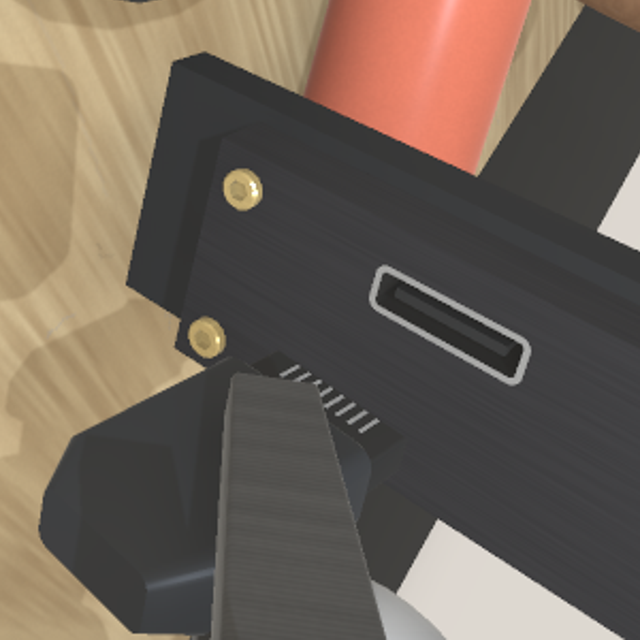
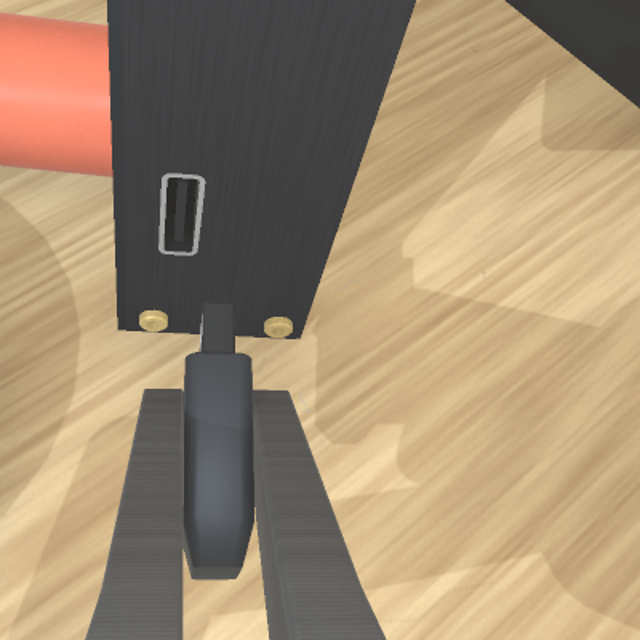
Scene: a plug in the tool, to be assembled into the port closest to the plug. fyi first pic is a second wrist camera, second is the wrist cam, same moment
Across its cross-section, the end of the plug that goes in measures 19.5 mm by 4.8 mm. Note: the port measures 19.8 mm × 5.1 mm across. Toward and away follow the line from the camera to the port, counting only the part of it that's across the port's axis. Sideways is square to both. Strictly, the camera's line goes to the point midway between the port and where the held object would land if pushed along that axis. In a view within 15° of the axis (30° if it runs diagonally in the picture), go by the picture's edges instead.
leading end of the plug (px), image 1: (335, 407)
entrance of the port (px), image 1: (446, 323)
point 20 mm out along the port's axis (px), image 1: (374, 388)
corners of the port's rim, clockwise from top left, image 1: (383, 270), (525, 345), (513, 380), (374, 303)
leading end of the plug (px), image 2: (216, 326)
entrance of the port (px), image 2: (180, 217)
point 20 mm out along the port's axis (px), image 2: (177, 319)
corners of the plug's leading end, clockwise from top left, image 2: (202, 301), (234, 301), (227, 349), (199, 349)
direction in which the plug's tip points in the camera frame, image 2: [-0.02, -0.93, 0.37]
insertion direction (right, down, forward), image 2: [-0.01, -0.87, 0.49]
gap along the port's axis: 18 mm
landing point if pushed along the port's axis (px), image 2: (216, 235)
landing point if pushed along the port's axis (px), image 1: (403, 348)
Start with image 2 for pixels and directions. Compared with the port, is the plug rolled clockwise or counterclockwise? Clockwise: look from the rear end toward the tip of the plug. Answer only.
counterclockwise
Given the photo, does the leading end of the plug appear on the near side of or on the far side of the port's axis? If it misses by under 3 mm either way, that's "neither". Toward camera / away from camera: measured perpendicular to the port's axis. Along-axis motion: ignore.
far side
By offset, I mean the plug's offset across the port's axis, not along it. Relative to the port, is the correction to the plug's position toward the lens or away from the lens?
Toward the lens
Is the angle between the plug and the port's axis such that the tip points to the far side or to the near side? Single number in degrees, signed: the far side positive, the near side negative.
-8
